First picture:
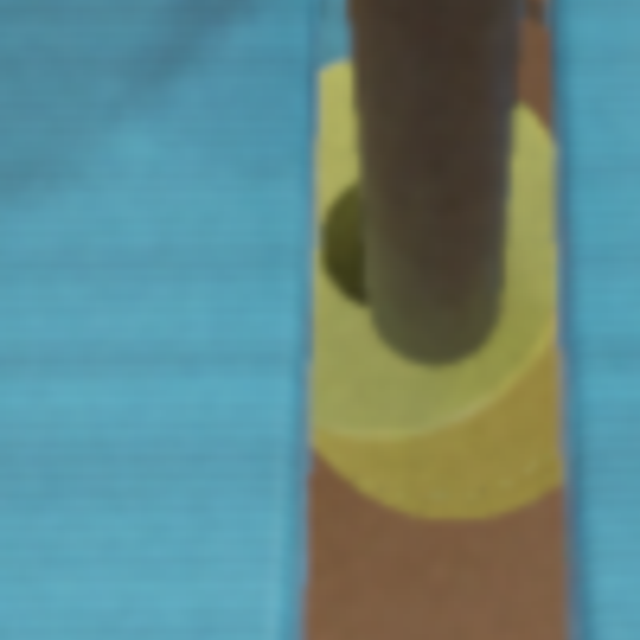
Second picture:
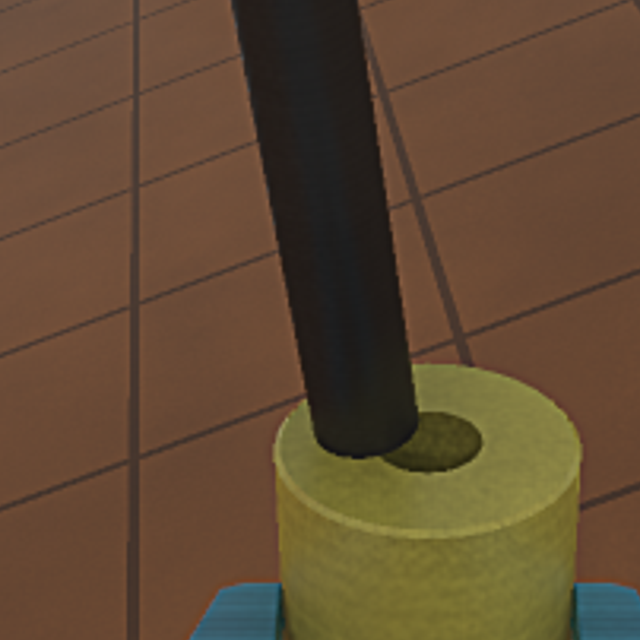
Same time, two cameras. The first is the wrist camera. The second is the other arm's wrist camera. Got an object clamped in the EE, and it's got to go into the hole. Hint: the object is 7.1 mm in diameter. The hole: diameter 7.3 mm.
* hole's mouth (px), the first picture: [386, 241]
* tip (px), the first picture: [435, 298]
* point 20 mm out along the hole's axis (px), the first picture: [321, 151]
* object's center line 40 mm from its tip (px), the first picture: [435, 92]
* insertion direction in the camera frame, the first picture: [0.11, 0.42, 0.90]
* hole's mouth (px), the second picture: [427, 441]
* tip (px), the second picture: [366, 424]
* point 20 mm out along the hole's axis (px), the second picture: [427, 167]
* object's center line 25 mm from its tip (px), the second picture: [310, 94]
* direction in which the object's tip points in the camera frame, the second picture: [0.11, 0.77, 0.63]
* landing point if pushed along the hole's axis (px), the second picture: [366, 431]
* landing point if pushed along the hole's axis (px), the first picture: [437, 300]
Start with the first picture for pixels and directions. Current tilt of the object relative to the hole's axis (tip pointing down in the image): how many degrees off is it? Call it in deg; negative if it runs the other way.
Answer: 1
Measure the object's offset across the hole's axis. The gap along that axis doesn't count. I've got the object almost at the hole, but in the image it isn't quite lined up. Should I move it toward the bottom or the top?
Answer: top
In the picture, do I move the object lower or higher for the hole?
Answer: Move it higher in the picture.
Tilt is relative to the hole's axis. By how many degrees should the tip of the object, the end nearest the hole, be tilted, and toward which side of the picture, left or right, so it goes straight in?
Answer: 8° to the right
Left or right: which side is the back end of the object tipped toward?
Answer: Right
